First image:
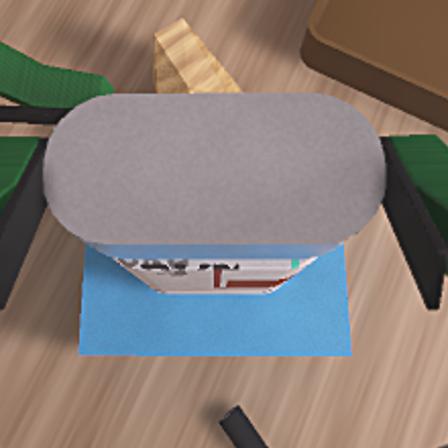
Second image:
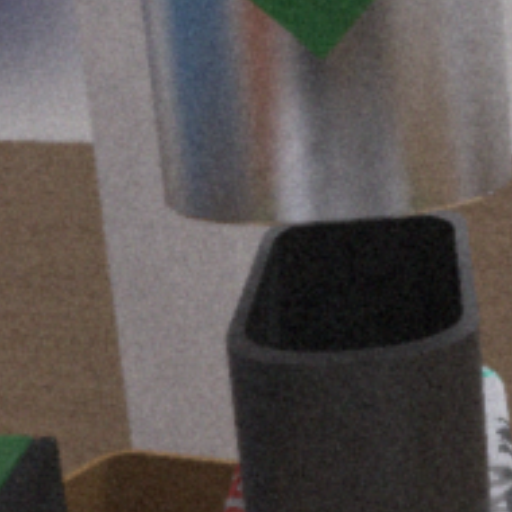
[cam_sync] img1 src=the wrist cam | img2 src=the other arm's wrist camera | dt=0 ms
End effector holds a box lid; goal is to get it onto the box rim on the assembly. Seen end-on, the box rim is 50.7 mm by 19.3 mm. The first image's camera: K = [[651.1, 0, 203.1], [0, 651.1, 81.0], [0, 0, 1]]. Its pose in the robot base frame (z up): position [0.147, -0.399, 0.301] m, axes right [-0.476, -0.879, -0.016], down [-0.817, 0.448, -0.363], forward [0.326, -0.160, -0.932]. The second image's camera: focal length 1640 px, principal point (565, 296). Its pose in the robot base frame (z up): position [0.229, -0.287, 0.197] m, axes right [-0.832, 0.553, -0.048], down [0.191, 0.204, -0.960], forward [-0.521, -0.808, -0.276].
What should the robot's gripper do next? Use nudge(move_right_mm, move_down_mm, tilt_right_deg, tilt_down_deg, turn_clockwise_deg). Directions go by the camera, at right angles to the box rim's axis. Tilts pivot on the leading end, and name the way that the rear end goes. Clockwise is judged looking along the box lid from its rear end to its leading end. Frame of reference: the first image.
nudge(0.0, 0.0, 0, 0, 0)
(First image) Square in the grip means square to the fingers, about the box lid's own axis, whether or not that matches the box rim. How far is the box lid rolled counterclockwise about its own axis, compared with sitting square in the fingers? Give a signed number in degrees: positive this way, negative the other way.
0
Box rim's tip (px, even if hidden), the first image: (213, 203)
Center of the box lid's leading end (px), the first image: (213, 192)
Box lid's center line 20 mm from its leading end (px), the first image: (213, 169)
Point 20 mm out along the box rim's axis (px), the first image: (213, 183)
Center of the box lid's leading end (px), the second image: (349, 146)
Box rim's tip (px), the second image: (359, 272)
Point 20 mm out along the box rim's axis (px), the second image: (339, 39)
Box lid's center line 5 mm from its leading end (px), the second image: (344, 87)
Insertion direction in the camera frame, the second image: [0.05, 0.96, 0.28]
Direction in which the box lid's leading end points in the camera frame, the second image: [0.05, 0.96, 0.28]
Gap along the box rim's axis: 10.9 mm
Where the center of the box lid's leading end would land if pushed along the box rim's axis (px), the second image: (359, 272)
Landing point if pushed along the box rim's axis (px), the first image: (213, 203)
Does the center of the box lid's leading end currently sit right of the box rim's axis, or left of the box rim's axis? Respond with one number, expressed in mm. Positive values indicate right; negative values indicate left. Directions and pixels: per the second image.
0.0
